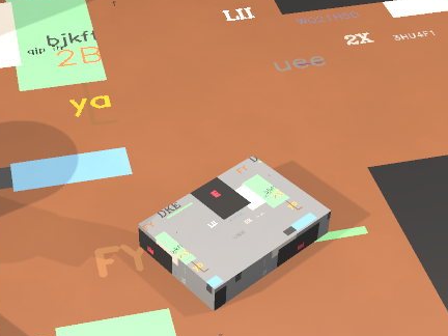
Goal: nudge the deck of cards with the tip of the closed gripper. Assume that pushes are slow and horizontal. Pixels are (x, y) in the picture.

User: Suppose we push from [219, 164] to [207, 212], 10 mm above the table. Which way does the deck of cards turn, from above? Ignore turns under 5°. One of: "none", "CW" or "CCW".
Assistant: CCW
